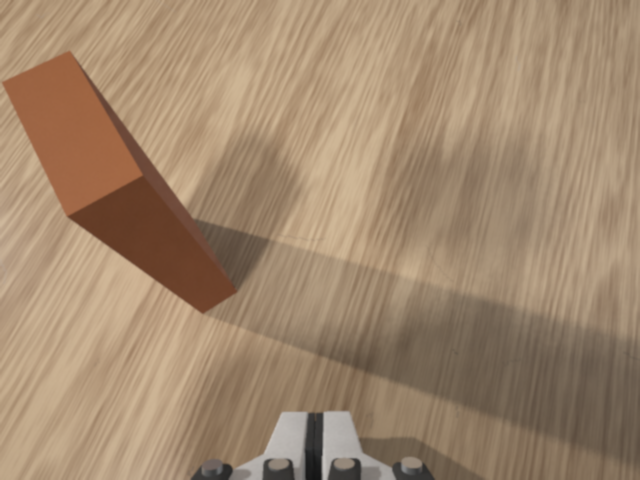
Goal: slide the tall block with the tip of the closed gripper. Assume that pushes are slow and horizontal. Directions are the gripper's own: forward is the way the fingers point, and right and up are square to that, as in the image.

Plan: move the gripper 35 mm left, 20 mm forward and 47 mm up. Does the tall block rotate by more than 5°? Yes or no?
No
